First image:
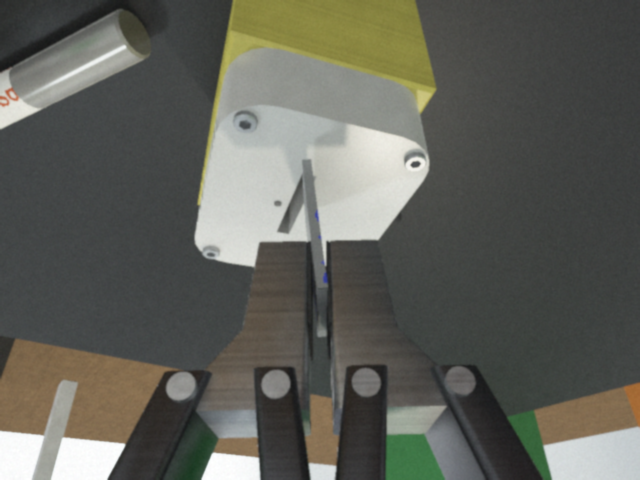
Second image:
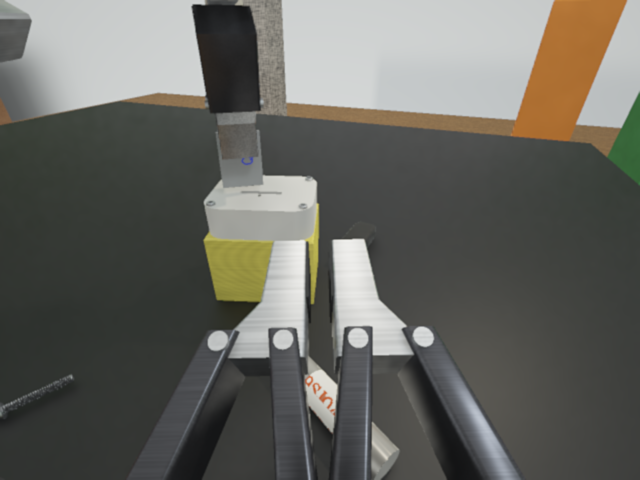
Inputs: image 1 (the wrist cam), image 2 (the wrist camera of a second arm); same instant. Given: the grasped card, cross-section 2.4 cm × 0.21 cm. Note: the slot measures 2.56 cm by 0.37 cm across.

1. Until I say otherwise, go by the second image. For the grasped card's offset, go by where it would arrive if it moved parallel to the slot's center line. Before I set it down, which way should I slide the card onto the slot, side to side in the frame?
Right

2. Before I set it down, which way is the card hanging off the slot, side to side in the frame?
Left

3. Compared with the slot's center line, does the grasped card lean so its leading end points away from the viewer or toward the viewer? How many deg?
toward, 5°

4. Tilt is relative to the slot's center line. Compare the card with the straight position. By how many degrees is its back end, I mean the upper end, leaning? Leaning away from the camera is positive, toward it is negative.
+5°

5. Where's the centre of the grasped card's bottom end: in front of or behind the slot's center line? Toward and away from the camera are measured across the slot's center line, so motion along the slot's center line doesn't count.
behind

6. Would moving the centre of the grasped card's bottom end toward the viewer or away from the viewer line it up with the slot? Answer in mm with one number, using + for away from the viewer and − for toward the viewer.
-3.1

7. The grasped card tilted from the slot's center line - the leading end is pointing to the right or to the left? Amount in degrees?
left, 1°

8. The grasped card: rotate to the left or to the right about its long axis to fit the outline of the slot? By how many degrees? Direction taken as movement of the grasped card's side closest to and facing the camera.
left, 19°

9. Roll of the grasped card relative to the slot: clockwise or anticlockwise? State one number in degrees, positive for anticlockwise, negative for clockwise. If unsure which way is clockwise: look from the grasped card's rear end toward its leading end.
+19
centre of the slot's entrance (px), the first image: (295, 206)
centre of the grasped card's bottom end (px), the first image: (307, 192)
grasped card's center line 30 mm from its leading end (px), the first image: (321, 306)
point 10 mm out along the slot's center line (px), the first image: (294, 237)
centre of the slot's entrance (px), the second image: (261, 192)
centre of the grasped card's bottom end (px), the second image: (243, 186)
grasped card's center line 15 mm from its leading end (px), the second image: (240, 161)
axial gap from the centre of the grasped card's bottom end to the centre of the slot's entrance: 3.8 mm
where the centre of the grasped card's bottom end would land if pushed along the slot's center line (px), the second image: (244, 191)
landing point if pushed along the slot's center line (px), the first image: (307, 181)

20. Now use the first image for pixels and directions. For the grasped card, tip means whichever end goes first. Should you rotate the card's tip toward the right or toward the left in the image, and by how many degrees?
Toward the right, 5°

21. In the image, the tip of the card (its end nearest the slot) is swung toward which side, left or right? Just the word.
left

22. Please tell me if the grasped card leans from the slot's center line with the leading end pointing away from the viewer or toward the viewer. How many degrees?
toward, 1°
